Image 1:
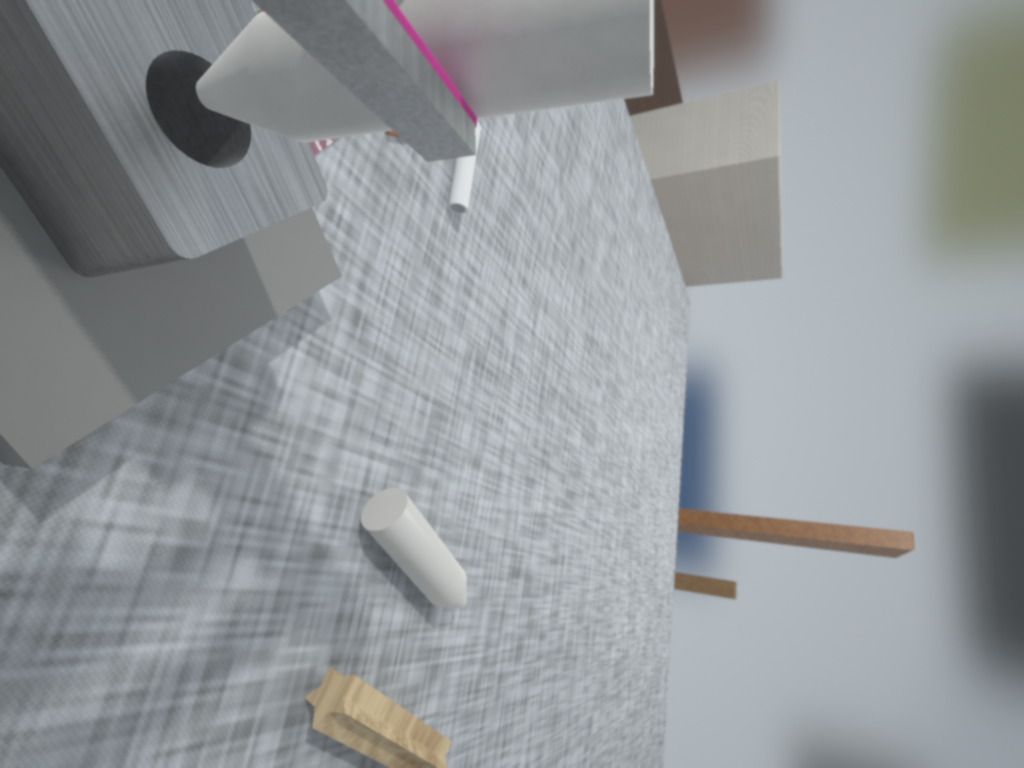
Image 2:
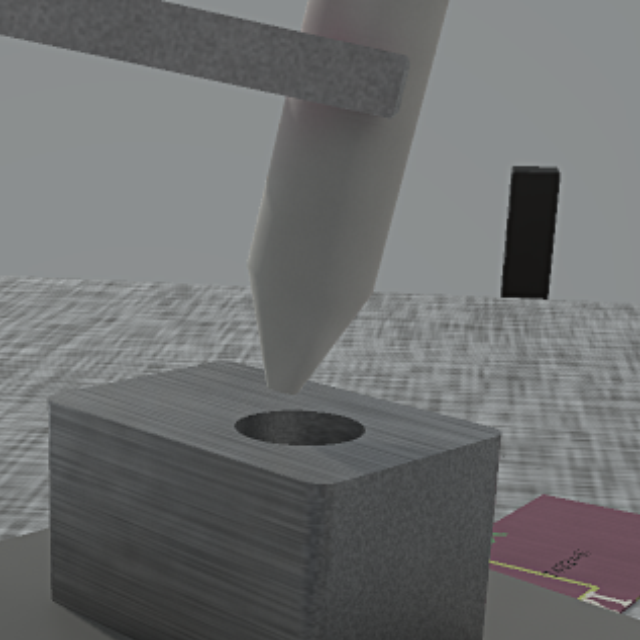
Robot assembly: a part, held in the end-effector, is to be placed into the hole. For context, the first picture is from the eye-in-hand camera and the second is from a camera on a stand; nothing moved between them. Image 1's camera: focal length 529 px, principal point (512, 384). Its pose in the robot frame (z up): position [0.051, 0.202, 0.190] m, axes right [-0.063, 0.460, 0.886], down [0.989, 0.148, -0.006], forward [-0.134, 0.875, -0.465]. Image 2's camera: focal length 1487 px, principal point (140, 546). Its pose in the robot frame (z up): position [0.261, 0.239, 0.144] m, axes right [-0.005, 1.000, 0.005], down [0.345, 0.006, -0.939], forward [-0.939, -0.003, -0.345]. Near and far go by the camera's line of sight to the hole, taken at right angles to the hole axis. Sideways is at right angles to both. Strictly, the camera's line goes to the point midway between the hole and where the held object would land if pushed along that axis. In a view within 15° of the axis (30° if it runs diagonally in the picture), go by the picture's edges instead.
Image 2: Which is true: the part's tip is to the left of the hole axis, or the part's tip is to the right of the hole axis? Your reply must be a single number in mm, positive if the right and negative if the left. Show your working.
Tip at (282, 389), hole at (299, 427)
Gap along the axis ≈ 7.8 mm
Pushed straight in, it lands at (280, 427)
Its miss has a component of 18.8 px to the left
Scale that way ≈ 5.01 px/mm
Offset = 18.8 / 5.01 = 3.8 mm
=> -3.8
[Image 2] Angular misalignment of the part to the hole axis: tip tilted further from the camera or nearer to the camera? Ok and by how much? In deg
nearer, 2°
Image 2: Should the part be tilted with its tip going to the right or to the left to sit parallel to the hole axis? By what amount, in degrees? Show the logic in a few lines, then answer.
Tip at (282, 389)
50 mm back along its center line: (345, 133)
If it were straight, that would be at (292, 128)
The difference has a component of 53.1 px to the right
At about 5.37 px/mm, that's 53.1 / 5.37 = 9.9 mm
Its back end leans asin(9.9 / 50) = 11° that way, so its tip points to the left
=> right, 11°
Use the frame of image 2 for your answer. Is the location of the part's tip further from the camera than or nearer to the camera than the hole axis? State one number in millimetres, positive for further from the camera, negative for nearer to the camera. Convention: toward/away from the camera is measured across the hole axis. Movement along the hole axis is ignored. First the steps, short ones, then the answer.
Image 2: tip at (282, 389), hole at (299, 427)
Image 1: tip at (207, 94), hole at (203, 111)
Let g be the gap along the axis, d the offset away from image 2's camera, and s the offset to the right in image 2
s ≈ -3.7 mm
In image 2 it looks 7.3 mm out along the axis: 0.96 g + 0.27 d = 7.3
In image 1 it looks -2.6 mm across the axis (down is positive): -0.58 d + 0.81 s = -2.6
Solving: g = 7.8 mm, d = -0.7 mm
=> -0.7
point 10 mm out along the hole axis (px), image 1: (229, 100)
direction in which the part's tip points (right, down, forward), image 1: [-0.96, -0.01, 0.28]
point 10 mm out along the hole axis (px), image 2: (301, 378)
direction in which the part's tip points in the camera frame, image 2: [-0.21, 0.92, 0.33]
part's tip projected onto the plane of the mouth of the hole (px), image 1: (187, 103)
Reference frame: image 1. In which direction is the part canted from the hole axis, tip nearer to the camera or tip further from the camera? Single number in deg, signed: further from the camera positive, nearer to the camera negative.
-8
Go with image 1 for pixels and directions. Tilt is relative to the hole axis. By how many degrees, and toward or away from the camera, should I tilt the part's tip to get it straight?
8 degrees, away from the camera.
